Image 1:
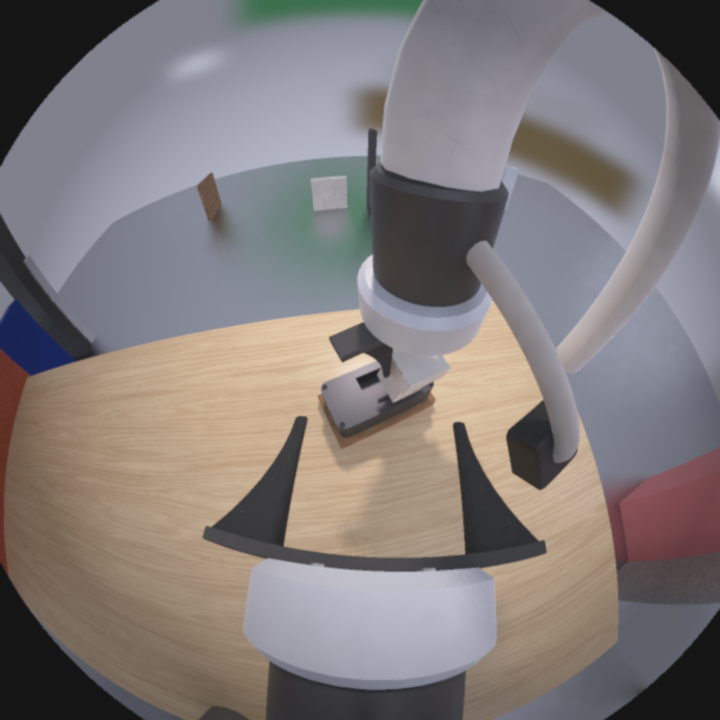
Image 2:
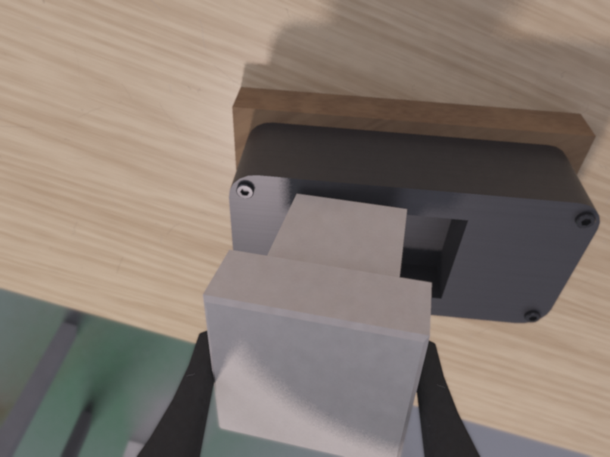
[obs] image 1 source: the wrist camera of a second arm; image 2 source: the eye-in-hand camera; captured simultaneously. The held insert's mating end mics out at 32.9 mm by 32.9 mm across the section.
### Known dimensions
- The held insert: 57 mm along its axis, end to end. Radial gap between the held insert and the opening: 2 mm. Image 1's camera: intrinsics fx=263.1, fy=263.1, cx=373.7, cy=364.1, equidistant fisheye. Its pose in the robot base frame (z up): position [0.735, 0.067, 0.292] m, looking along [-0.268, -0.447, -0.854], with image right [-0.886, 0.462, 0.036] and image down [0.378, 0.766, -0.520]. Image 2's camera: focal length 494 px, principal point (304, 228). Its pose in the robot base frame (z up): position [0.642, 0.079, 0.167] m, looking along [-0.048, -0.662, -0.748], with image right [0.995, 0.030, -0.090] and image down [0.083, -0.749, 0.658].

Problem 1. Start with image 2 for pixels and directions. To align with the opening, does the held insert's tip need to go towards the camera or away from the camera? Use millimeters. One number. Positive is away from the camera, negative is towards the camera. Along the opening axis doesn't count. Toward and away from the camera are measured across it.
11.1

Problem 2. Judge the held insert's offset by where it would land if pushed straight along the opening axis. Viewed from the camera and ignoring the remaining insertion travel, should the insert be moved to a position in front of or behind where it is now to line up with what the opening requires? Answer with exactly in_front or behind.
behind

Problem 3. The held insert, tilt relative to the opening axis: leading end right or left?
Right

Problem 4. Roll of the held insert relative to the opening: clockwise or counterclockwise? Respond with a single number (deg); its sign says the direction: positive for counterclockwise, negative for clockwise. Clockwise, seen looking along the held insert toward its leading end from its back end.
2

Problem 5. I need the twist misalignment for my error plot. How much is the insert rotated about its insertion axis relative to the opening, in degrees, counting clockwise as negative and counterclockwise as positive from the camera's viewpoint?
2°

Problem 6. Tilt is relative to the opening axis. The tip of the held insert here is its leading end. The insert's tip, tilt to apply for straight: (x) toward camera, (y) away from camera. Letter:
x

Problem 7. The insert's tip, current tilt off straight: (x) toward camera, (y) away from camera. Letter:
y

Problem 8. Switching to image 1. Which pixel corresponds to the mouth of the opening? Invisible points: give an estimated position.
(378, 385)

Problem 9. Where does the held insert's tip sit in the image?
(398, 383)

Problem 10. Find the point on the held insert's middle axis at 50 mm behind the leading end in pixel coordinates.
(414, 358)

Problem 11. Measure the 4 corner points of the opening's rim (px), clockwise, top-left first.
(355, 378), (386, 365), (402, 392), (370, 407)

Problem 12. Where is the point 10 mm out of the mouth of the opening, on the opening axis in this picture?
(379, 380)

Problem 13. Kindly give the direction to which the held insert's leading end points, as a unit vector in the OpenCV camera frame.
[-0.21, 0.48, 0.85]

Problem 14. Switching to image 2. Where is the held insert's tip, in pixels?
(347, 244)

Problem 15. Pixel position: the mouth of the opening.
(398, 257)

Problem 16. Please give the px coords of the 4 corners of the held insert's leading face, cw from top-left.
(299, 194), (404, 209), (390, 290), (297, 274)

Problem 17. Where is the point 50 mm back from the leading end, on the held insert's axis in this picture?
(313, 367)

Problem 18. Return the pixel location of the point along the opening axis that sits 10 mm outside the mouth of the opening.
(399, 279)

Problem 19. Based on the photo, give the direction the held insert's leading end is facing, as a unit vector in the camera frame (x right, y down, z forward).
[0.22, -0.55, 0.80]

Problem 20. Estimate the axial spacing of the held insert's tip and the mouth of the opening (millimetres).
5.3 mm

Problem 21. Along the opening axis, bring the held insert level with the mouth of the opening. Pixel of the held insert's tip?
(347, 233)

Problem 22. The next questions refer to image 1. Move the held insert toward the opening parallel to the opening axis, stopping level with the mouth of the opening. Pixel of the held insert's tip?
(397, 385)

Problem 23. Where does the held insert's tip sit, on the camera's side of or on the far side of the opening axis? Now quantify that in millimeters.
Far side, 4.0 mm

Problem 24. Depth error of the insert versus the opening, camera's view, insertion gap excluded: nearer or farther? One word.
farther

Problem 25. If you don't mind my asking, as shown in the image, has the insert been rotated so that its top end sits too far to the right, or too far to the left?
Its top end sits 10° too far to the right.

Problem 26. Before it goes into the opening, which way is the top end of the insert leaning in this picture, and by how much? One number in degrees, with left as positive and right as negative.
-10°
